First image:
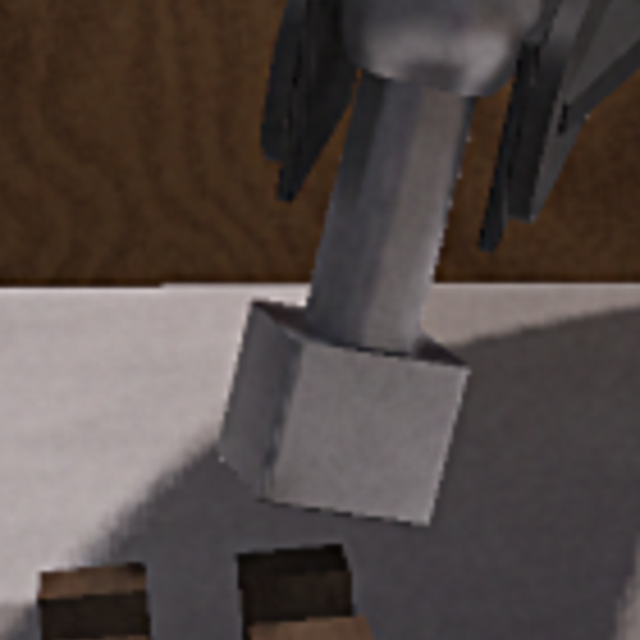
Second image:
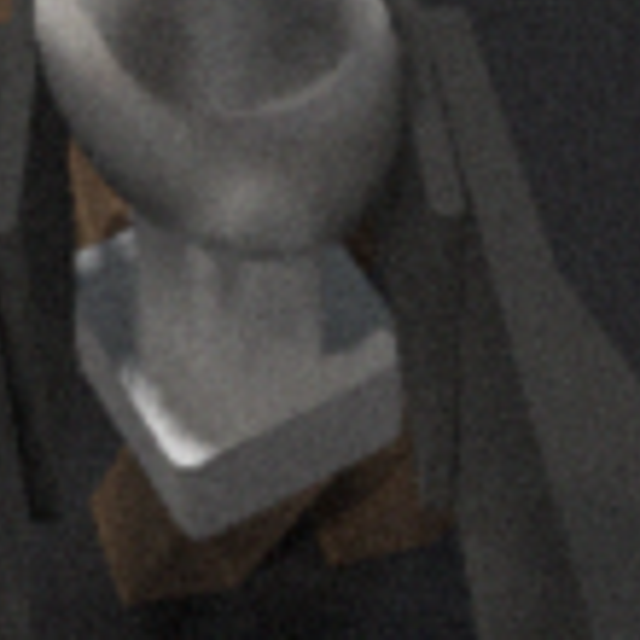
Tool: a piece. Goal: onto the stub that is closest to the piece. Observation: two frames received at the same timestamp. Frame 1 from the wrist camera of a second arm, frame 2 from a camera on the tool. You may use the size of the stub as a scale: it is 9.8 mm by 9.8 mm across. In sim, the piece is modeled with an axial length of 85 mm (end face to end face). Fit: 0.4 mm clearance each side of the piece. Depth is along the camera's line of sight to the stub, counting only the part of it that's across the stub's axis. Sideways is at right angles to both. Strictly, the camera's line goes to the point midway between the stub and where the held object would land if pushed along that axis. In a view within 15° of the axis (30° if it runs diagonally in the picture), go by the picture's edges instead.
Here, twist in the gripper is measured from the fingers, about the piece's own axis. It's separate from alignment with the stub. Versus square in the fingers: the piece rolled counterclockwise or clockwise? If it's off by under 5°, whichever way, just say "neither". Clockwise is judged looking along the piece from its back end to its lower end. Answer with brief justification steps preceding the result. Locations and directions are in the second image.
Across its lower end, its midline runs from (131, 449) to (342, 346)
Square in the fingers, that would run from (117, 401) to (360, 391)
So it's rolled about 27° counterclockwise
Final answer: Counterclockwise

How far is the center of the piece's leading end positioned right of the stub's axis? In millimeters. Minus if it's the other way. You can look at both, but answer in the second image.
-1.8

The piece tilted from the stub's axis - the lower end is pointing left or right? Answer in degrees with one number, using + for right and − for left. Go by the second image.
13

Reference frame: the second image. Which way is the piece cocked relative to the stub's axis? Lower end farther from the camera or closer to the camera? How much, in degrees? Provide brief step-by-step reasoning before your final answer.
Lower end at (238, 398)
30 mm back along its center line: (224, 192)
If it were straight, that would be at (387, 174)
The difference has a component of 85.0 px closer to the camera
At about 14.1 px/mm, that's 85.0 / 14.1 = 6.0 mm
Its back end leans asin(6.0 / 30) = 12° that way, so its lower end points farther from the camera
Final answer: Farther, 12°

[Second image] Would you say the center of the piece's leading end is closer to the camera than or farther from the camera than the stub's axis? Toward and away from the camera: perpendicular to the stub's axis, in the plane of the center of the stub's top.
Closer

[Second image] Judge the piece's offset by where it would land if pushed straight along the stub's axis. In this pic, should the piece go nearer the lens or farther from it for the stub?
Farther

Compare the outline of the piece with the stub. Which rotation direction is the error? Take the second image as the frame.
Counterclockwise

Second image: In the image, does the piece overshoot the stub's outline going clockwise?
No.
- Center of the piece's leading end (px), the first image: (319, 488)
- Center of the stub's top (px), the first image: (292, 561)
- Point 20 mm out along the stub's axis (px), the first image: (274, 345)
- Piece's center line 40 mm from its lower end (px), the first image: (428, 47)
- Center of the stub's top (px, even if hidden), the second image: (251, 424)
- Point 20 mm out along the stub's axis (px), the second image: (340, 299)
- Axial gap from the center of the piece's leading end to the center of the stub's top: 6.5 mm
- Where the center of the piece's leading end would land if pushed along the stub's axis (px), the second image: (213, 435)
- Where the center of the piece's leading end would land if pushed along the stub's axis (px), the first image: (325, 557)

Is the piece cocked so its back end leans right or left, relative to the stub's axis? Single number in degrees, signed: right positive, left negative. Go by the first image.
18
